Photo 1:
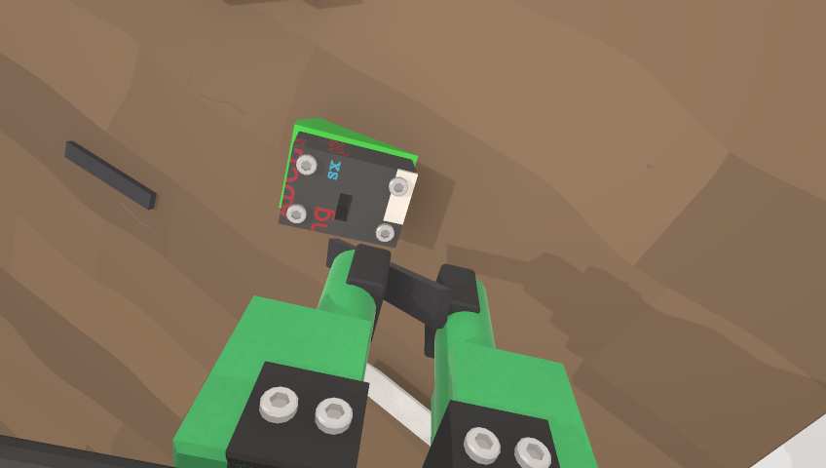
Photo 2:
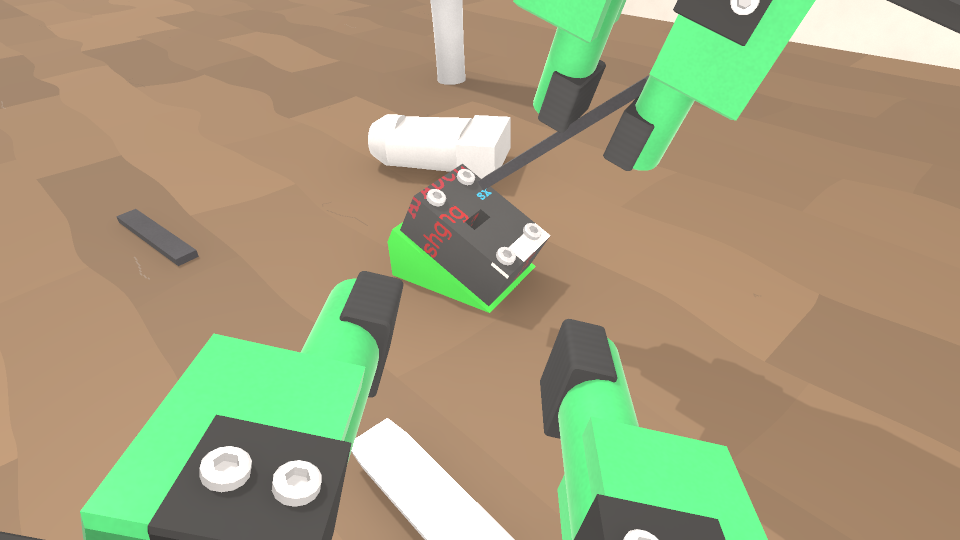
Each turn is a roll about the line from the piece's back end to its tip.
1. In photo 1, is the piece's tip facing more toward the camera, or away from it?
Away

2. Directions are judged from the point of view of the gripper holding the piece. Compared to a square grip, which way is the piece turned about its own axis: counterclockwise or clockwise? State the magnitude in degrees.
Counterclockwise, 7°

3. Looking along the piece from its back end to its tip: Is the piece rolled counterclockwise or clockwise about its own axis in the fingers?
Counterclockwise

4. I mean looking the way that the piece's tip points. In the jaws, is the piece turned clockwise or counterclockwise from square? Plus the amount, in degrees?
Counterclockwise, 7°
